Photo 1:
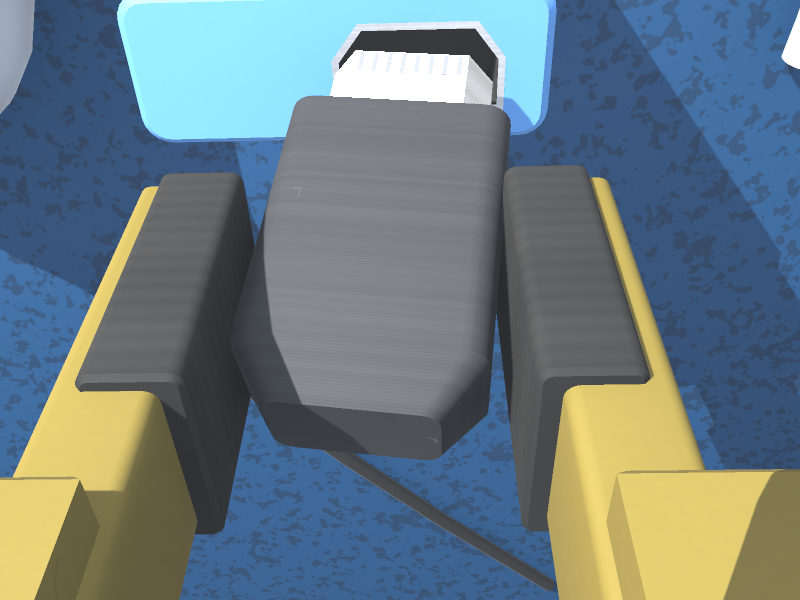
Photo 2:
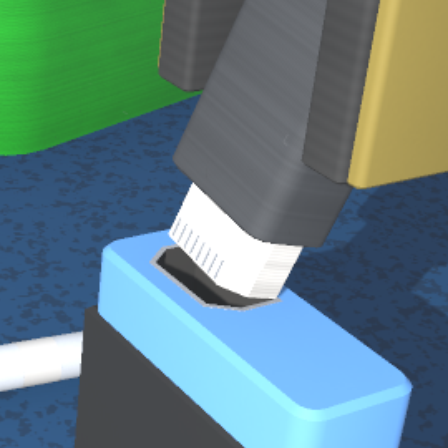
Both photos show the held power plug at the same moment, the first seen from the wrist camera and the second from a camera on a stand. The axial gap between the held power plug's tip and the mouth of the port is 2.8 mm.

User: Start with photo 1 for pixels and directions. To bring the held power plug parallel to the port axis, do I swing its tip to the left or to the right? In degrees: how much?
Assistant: Left, 7 degrees
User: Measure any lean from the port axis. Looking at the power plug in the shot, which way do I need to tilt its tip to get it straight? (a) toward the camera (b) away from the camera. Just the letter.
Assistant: b
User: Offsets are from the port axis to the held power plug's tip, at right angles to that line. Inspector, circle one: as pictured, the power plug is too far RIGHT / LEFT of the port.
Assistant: Left
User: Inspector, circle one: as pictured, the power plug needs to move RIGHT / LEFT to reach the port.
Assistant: Right
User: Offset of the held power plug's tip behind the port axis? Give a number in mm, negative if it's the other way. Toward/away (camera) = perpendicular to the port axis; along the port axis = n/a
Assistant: +1
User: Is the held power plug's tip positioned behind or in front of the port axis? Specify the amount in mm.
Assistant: Behind, 1 mm
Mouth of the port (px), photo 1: (418, 69)
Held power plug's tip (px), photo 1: (413, 83)
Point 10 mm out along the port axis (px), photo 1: (419, 103)
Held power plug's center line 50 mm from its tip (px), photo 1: (354, 426)
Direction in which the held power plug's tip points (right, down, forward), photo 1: [0.13, -0.83, 0.55]
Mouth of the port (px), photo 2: (208, 276)
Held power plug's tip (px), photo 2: (215, 261)
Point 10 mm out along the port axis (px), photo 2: (215, 221)
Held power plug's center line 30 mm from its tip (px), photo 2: (297, 97)
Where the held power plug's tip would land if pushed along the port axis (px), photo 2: (213, 277)
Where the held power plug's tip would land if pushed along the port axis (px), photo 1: (413, 73)
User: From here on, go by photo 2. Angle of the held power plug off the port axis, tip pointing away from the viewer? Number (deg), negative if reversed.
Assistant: -5
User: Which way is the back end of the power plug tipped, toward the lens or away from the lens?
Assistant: Away from the lens
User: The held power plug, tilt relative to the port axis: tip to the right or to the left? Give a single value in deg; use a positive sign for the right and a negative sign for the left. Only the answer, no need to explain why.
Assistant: -17
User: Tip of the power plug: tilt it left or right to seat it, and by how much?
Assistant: Right by 17°
